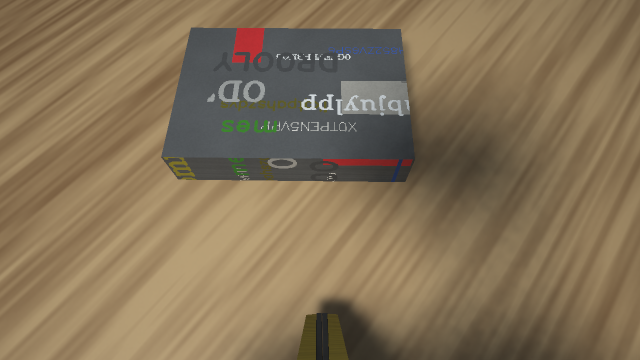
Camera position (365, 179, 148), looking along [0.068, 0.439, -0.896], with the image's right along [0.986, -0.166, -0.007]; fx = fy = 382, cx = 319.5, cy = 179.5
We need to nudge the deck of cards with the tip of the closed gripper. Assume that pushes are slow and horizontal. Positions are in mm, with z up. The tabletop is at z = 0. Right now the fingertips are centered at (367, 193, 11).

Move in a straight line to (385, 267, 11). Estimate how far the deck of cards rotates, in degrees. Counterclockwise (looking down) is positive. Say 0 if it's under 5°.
12

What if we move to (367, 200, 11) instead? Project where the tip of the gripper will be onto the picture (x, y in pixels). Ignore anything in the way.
(318, 300)
